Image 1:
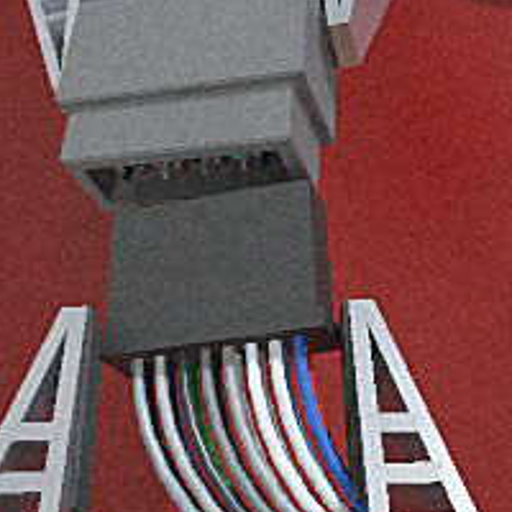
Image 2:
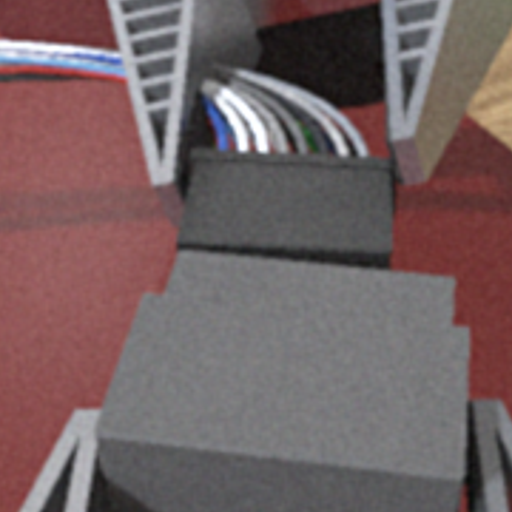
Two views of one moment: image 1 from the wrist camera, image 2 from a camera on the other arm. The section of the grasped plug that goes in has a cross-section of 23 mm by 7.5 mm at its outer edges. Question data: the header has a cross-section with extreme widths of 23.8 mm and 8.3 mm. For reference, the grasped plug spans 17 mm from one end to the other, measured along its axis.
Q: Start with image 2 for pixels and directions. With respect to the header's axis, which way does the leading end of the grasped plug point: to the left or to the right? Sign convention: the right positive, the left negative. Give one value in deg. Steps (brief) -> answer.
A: Leading end at (283, 272)
10 mm back along its center line: (290, 214)
If it were straight, that would be at (297, 210)
The difference has a component of 6.0 px to the left
At about 8.65 px/mm, that's 6.0 / 8.65 = 0.7 mm
Its rear end leans asin(0.7 / 10) = 4° that way, so its leading end points to the right
So: 4
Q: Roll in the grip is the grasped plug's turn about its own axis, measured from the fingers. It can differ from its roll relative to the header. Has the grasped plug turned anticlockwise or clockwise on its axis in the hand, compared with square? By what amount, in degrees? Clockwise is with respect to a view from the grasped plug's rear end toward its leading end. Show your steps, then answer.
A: Across its leading end, its midline runs from (177, 267) to (390, 278)
Square in the fingers, that would run from (183, 290) to (387, 254)
So it's rolled about 17° anticlockwise
So: anticlockwise, 17°
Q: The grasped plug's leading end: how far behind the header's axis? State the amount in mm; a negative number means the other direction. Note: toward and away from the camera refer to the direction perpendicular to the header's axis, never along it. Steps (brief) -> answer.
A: Image 2: leading end at (283, 272), header at (315, 302)
Image 1: leading end at (219, 208), header at (189, 178)
Let g be the gap along the axis, d the offset away from image 2's camera, and s the offset to the right in image 2
s ≈ -4.0 mm
In image 2 it looks 2.5 mm out along the axis: 0.74 g - 0.67 d - 0.02 s = 2.5
In image 1 it looks 2.9 mm out along the axis: 0.86 g + 0.42 d + 0.27 s = 2.9
Solving: g = 4.2 mm, d = 1.0 mm
So: 1.0
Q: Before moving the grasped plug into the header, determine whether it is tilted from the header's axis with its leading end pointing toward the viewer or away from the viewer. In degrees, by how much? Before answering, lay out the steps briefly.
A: Leading end at (283, 272)
10 mm back along its center line: (290, 214)
If it were straight, that would be at (297, 210)
The difference has a component of 5.2 px away from the viewer
At about 6.31 px/mm, that's 5.2 / 6.31 = 0.8 mm
Its rear end leans asin(0.8 / 10) = 5° that way, so its leading end points toward the viewer
So: toward, 5°
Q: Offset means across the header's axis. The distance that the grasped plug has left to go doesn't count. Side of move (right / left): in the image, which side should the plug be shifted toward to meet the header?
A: Right
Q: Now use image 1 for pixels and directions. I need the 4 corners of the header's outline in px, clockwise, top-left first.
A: (82, 170), (276, 149), (296, 187), (110, 204)
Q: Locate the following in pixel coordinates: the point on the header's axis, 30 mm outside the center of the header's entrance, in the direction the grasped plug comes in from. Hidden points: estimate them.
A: (154, 441)
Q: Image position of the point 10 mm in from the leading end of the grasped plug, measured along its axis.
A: (220, 292)
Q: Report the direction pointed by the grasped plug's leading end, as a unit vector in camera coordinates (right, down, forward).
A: [-0.03, -0.83, 0.56]
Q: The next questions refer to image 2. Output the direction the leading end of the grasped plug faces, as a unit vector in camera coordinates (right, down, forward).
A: [-0.05, 0.55, -0.84]
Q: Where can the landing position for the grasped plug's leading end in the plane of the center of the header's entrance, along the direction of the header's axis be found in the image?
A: (276, 301)
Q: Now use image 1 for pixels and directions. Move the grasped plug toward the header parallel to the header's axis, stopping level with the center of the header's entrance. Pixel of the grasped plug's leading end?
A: (223, 177)
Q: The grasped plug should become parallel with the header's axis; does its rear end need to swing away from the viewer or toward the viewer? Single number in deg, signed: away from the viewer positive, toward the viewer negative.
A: -2
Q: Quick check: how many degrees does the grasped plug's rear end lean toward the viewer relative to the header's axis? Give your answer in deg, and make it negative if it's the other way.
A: -2
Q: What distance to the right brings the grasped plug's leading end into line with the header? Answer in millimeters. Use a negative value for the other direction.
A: -3.9
